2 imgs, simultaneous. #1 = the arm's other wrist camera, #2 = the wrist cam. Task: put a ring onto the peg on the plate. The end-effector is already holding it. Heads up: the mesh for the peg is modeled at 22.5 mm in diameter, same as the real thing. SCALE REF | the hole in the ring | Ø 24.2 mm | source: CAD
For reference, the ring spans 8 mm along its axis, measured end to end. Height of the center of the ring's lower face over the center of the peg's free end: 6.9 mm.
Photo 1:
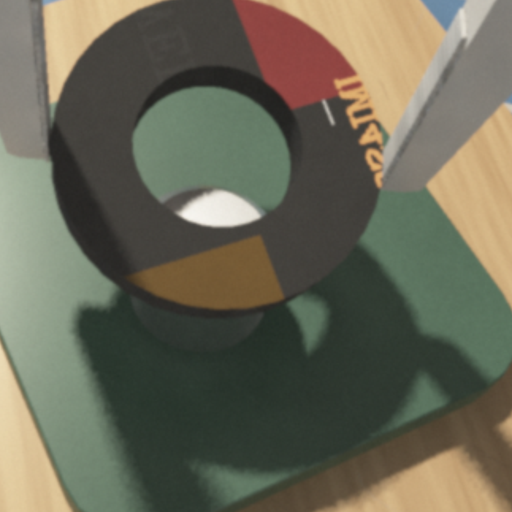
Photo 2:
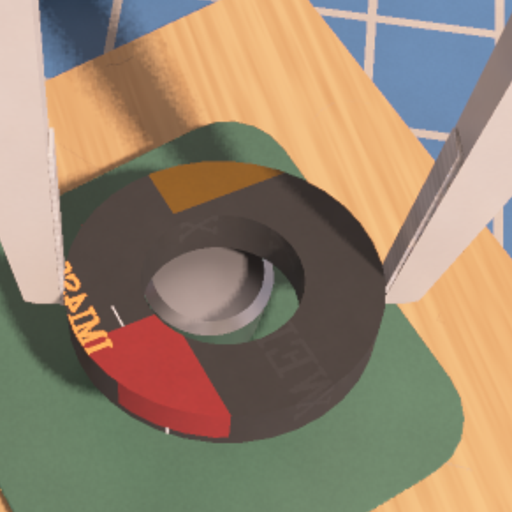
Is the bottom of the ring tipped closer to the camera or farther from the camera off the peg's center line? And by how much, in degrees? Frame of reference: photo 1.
13.5° farther
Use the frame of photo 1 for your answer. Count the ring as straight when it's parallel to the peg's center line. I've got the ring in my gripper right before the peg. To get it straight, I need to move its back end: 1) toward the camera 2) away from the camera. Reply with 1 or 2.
2
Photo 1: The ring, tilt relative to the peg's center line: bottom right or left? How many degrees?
5.3° left
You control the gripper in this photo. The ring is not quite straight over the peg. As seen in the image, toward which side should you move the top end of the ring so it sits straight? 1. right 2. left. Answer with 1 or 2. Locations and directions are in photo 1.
2
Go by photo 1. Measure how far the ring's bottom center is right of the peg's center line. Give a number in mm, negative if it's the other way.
-2.0
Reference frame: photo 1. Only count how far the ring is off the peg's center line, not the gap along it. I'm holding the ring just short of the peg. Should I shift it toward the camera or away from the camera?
I should shift it toward the camera.
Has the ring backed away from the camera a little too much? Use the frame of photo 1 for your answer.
Yes
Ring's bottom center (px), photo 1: (209, 161)
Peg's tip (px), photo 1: (207, 242)
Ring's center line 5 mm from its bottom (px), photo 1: (214, 150)
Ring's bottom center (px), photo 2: (220, 307)
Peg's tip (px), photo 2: (207, 268)
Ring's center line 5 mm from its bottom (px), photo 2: (221, 288)
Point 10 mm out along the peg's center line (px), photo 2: (214, 241)
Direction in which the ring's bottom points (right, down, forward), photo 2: [0.05, 0.58, 0.81]
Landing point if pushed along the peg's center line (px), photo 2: (215, 323)
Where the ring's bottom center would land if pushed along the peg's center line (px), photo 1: (205, 186)
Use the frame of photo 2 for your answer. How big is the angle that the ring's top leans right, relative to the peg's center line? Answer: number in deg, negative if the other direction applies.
-7.5
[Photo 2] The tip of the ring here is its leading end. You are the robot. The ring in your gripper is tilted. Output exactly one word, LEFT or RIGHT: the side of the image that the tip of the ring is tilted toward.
RIGHT
